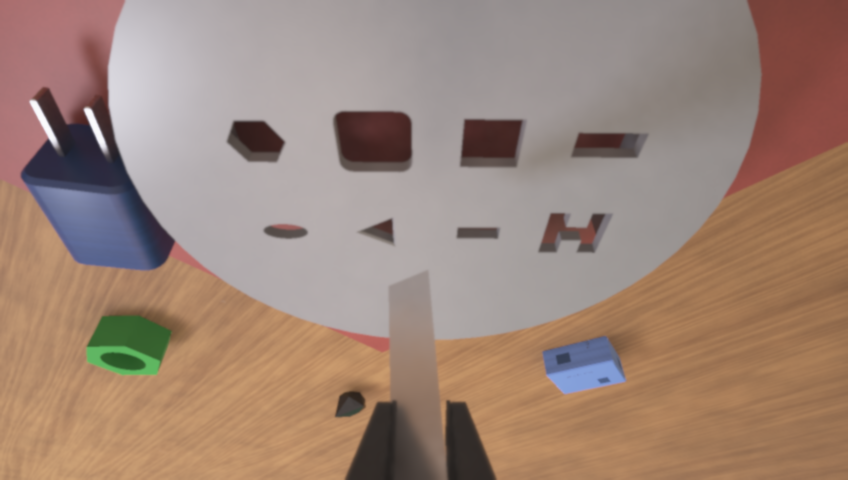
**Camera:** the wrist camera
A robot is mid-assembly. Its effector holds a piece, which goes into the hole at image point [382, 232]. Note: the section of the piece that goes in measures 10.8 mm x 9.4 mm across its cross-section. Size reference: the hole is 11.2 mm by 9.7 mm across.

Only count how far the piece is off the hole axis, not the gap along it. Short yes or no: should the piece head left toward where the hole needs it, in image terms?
Yes
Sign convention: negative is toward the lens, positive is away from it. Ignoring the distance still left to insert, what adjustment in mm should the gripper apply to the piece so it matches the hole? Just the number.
12.1
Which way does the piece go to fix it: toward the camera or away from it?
Away from the camera, 12.1 mm.
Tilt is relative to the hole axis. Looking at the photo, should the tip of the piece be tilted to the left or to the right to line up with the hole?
To the right.
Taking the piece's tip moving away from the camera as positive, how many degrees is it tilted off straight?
2.9°
